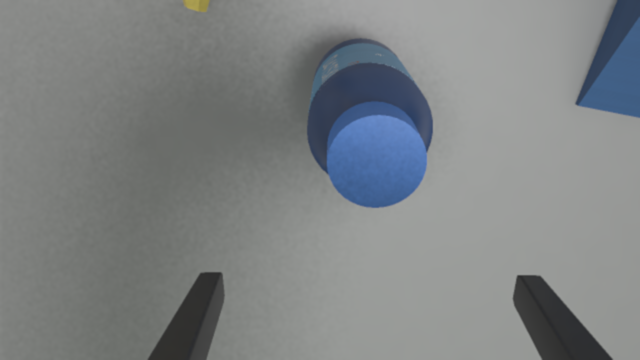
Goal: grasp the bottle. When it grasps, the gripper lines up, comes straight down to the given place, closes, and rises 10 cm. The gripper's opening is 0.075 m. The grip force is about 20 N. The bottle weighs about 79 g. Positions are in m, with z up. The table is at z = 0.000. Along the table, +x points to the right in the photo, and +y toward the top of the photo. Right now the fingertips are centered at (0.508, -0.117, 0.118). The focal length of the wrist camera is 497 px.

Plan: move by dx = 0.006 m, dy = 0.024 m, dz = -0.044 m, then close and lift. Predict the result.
It's held firmly, and lifts cleanly.
